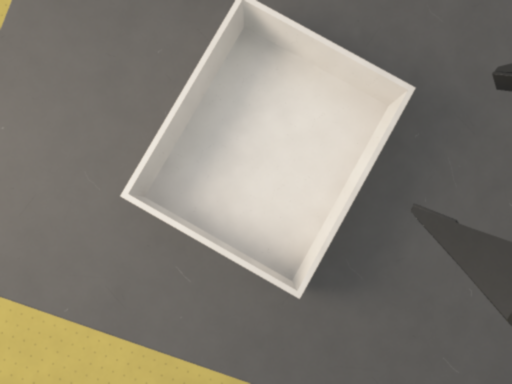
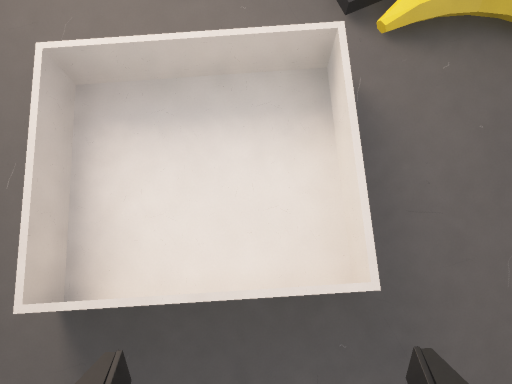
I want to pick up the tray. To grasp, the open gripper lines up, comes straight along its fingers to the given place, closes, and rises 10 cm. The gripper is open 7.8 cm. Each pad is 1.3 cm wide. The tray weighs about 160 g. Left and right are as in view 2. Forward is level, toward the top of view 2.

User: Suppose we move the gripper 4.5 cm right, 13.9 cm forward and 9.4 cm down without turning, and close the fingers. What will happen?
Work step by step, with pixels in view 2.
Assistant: Open fingertips: (274, 84) and (408, 80)
Their height above the table: 2.4 cm
Way in: clear.
The fingers overlap it by 3.3 cm from their tips.
Width at the pads: 0.4 cm
Once gripped, the pads press on it head-on.
Weight: about 160 g
Center of mass: (201, 172)
The pads can hold that.
Answer: It's held firmly, and lifts cleanly.
